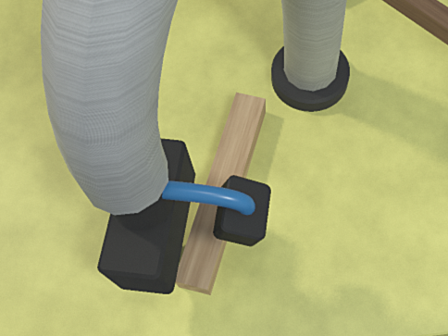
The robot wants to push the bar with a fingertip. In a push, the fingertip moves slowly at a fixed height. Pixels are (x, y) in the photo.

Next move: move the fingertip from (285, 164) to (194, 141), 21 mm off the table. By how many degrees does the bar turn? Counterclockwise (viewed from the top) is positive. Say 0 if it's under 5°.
33

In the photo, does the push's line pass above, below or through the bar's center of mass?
Above it

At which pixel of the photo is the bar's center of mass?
(224, 188)

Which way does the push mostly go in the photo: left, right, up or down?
left
